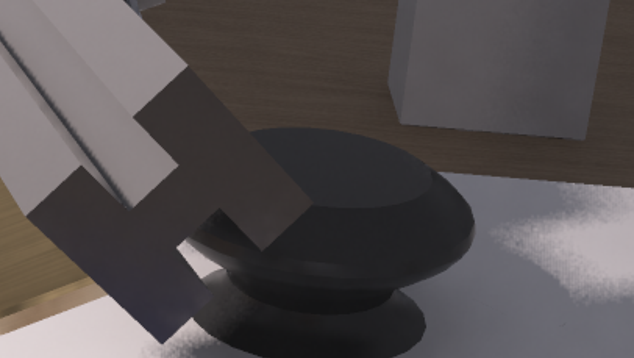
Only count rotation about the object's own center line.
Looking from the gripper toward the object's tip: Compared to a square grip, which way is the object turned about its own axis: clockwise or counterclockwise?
clockwise
